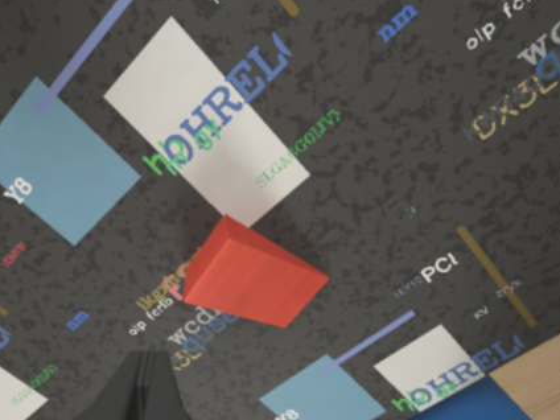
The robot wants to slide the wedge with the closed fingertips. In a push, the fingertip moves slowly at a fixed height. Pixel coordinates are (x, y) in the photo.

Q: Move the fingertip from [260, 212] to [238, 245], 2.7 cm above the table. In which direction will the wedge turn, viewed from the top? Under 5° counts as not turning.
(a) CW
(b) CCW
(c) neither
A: b
